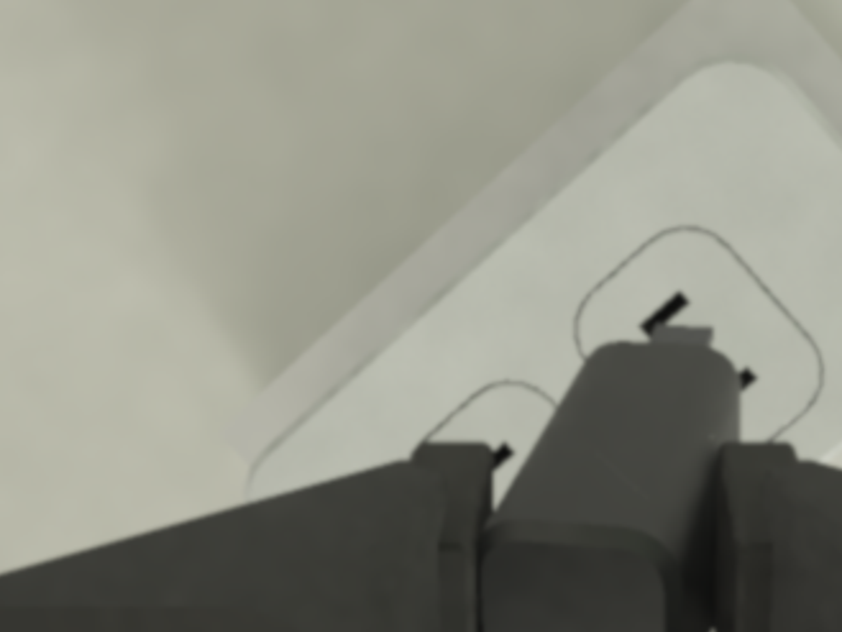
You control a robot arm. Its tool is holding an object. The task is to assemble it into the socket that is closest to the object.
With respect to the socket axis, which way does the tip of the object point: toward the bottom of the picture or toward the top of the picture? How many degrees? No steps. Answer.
Up, 9°
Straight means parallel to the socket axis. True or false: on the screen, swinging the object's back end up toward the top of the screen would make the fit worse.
False
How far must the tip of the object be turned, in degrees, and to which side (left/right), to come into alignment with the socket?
6 degrees, left
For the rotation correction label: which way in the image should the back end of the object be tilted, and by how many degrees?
Right, 6°
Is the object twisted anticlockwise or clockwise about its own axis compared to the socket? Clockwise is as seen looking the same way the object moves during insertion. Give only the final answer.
Clockwise
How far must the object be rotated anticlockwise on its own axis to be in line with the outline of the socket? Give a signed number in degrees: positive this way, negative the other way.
42
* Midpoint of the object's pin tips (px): [685, 384]
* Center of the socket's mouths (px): [698, 352]
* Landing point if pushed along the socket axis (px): [692, 350]
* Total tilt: 11°
